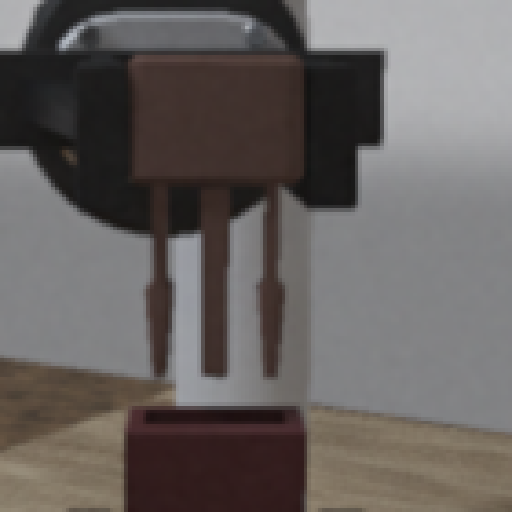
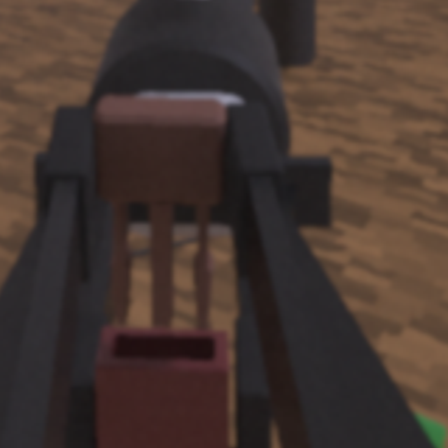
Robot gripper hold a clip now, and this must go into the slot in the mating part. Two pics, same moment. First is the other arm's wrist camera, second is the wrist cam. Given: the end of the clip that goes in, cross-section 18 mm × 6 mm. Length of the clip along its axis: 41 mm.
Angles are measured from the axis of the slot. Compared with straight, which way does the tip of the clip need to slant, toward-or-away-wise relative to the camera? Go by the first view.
Away from the camera
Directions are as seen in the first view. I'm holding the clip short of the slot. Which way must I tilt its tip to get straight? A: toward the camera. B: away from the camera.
B
